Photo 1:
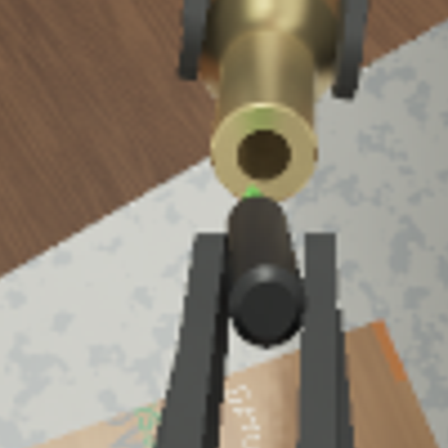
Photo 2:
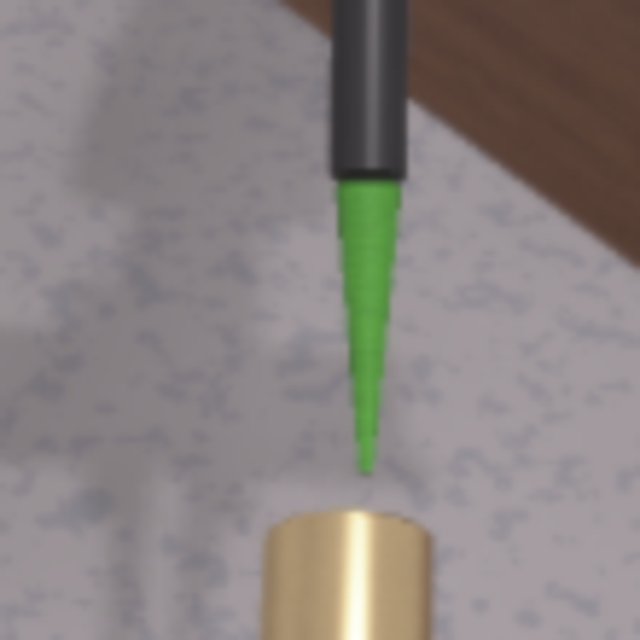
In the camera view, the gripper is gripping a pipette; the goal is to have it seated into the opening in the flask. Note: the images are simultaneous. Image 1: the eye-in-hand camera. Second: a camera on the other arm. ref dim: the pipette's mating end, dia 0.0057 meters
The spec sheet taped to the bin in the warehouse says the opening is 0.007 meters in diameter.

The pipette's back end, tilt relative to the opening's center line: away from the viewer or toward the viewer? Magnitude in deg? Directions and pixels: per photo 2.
Toward, 17.8 degrees
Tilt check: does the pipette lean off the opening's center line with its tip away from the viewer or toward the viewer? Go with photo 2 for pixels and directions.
Away
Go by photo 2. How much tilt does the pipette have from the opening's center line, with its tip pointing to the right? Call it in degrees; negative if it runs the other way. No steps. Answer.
1.1
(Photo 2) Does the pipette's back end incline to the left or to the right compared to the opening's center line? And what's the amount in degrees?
Left, 1.1 degrees
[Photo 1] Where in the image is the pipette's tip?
[251, 190]
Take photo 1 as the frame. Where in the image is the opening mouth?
[263, 155]
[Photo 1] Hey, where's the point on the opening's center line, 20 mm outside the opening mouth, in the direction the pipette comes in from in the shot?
[260, 233]
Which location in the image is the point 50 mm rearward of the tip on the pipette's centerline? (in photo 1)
[263, 277]
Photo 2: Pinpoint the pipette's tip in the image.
[365, 472]
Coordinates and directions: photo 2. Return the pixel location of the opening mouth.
[349, 535]
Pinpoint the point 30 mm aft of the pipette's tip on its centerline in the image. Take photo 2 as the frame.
[368, 116]
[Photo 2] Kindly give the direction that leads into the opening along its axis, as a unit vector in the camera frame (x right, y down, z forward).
[0.00, 0.87, -0.50]
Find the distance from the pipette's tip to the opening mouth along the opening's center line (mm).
6.0 mm
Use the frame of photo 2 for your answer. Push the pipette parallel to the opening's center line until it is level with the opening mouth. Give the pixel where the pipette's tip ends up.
[364, 543]
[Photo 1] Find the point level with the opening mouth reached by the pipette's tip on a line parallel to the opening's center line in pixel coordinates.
[252, 168]
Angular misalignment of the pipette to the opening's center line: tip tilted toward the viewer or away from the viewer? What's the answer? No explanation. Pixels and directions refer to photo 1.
Away
